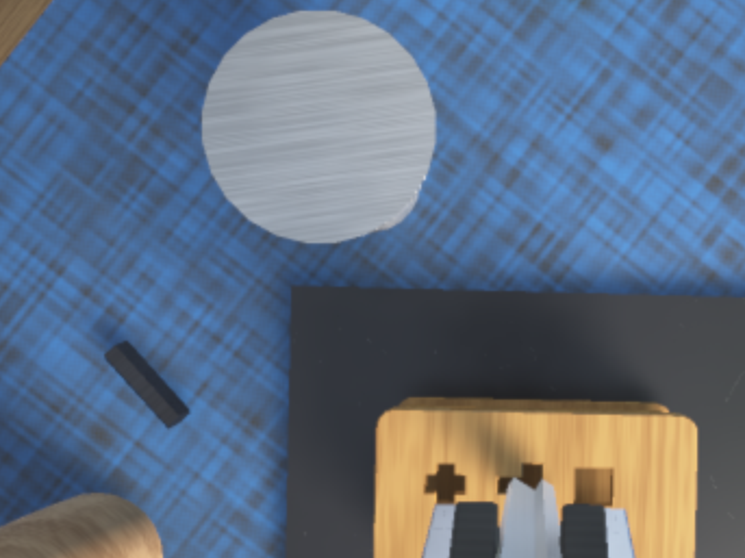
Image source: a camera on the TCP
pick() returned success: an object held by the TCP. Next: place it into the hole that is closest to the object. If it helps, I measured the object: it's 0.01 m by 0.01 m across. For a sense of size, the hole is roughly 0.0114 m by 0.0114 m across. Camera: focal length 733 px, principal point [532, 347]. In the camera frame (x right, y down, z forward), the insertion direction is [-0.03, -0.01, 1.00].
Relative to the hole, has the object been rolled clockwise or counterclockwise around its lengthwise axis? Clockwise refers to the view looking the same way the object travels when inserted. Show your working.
Across its tip, its midline runs from [511, 481] to [543, 502]
Matched to the hole, that would run from [508, 491] to [546, 492]
So it's rolled about 31° clockwise
Final answer: clockwise
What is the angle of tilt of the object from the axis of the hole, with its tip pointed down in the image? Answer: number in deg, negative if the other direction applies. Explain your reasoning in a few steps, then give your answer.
Tip at [527, 491]
50 mm back along its center line: [524, 539]
If it were straight, that would be at [532, 546]
The difference has a component of 7.3 px up in the image
At about 5.16 px/mm, that's 7.3 / 5.16 = 1.4 mm
Its tail end leans asin(1.4 / 50) = 2° that way, so its tip points down in the image
Final answer: 2
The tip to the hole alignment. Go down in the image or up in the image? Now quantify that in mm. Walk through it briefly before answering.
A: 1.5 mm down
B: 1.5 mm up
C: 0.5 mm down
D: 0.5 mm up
Tip at [527, 491], hole at [519, 485]
Gap along the axis ≈ 0.3 mm
Pushed straight in, it lands at [527, 491]
Its miss has a component of 5.8 px down in the image
Scale that way ≈ 3.81 px/mm
Offset = 5.8 / 3.81 = 1.5 mm
Final answer: B
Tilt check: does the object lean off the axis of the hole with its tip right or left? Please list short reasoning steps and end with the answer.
Tip at [527, 491]
50 mm back along its center line: [524, 539]
If it were straight, that would be at [532, 546]
The difference has a component of 7.4 px left
At about 5.18 px/mm, that's 7.4 / 5.18 = 1.4 mm
Its tail end leans asin(1.4 / 50) = 2° that way, so its tip points right
Final answer: right
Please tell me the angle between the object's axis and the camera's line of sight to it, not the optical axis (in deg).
10°
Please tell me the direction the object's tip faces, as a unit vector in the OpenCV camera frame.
[0.00, 0.01, 1.00]
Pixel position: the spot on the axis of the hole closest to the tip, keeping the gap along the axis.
[519, 486]
